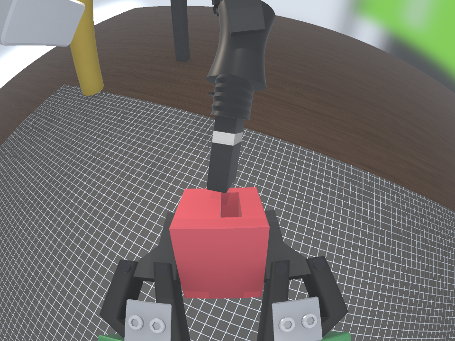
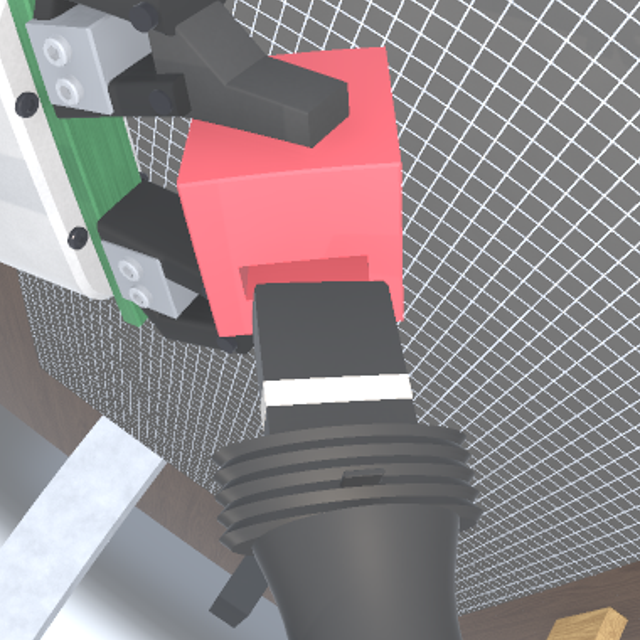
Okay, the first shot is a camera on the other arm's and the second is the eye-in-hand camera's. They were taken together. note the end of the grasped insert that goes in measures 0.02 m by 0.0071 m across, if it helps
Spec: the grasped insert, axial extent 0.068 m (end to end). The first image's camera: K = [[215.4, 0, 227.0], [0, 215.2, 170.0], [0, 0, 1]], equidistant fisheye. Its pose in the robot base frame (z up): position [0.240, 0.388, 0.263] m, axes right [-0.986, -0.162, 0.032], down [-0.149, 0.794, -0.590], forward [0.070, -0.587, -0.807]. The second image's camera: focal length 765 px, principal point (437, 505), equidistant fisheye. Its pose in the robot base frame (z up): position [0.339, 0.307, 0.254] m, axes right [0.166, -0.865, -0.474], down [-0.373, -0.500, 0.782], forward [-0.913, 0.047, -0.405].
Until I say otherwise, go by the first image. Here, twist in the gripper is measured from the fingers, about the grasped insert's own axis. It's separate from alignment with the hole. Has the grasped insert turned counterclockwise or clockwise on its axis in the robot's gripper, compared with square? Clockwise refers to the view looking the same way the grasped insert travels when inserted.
clockwise
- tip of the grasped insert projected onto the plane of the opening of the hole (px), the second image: (318, 262)

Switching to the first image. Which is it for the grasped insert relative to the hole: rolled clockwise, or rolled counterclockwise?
clockwise
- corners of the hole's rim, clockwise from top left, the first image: (221, 192), (238, 192), (242, 217), (220, 217)

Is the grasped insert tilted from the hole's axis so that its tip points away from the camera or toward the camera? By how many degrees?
5.5° toward
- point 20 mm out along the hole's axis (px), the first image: (229, 154)
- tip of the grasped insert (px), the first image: (222, 184)
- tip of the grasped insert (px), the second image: (318, 295)
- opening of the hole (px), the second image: (305, 277)
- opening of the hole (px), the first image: (230, 203)
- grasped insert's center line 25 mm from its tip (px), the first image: (231, 119)
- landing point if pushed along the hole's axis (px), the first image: (223, 201)
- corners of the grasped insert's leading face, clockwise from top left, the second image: (257, 283), (384, 280), (375, 307), (254, 311)
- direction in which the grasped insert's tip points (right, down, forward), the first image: [-0.14, 0.96, 0.24]
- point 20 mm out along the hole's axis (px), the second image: (305, 373)
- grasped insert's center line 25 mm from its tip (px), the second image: (341, 443)

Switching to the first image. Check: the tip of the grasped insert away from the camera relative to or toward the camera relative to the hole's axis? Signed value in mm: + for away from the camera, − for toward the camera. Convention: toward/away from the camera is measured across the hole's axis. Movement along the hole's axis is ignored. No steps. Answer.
+2.4

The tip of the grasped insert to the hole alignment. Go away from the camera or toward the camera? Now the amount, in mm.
2.4 mm toward

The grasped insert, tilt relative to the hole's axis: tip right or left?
left

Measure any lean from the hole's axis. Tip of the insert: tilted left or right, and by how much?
Left by 9.2°

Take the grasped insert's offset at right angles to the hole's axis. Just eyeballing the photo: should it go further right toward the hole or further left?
It should go further right.
